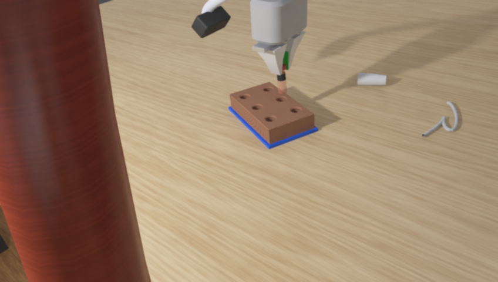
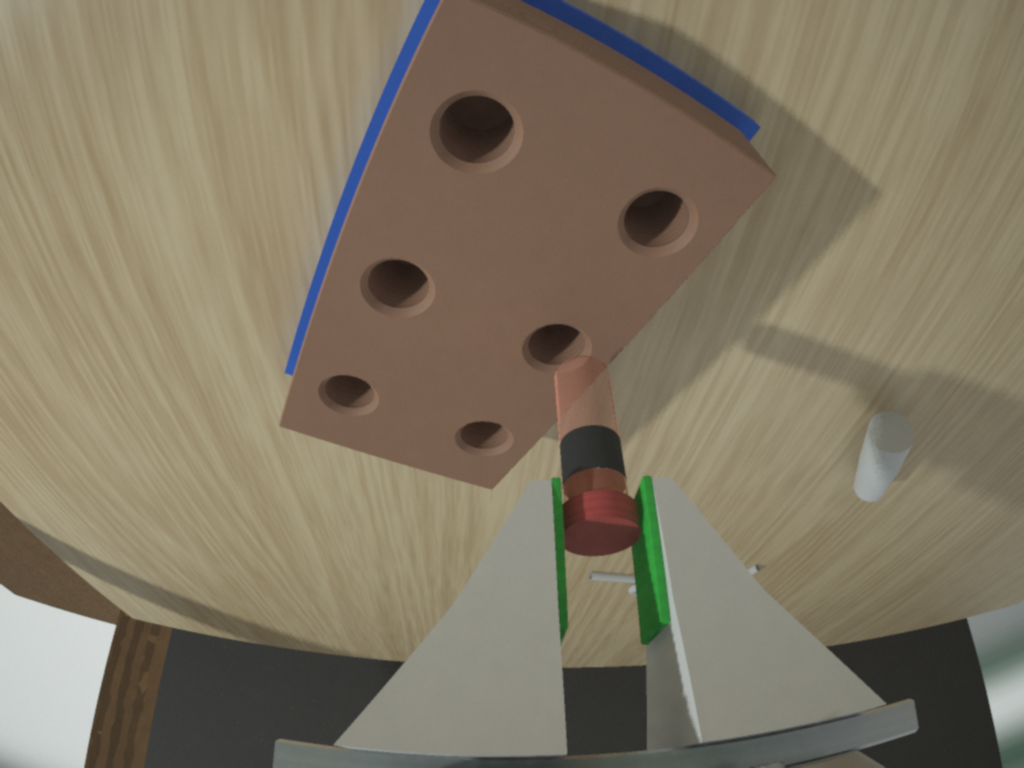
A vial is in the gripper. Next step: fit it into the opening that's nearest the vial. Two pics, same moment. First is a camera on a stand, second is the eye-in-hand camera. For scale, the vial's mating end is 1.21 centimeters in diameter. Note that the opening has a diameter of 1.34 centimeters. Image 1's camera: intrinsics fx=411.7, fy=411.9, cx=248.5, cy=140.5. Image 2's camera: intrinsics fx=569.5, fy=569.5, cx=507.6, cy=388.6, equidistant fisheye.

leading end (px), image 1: (282, 92)
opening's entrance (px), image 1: (281, 98)
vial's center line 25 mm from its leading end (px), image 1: (281, 76)
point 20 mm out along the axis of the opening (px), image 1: (280, 86)
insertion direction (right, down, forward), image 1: [0.10, 0.83, 0.55]
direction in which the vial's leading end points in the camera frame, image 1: [0.13, 0.84, 0.52]
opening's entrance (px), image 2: (557, 349)
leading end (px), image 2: (581, 373)
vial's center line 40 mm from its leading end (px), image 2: (599, 532)
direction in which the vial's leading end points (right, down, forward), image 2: [0.00, -0.72, 0.69]
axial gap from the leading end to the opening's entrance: 7.8 mm
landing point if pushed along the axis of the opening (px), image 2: (578, 349)
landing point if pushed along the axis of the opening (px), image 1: (283, 97)
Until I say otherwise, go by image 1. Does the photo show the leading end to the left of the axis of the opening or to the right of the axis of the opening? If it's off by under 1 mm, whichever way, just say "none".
right
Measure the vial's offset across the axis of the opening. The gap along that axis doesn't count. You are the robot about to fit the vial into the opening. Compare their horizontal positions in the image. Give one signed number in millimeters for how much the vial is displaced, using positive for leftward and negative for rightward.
-2.6 mm
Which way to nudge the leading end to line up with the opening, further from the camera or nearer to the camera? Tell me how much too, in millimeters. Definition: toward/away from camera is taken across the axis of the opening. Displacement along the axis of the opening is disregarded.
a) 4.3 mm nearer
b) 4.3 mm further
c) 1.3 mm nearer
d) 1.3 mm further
a
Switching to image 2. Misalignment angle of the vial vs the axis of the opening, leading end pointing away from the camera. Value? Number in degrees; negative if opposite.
1.9
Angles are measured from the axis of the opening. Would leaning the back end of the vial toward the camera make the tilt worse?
Yes
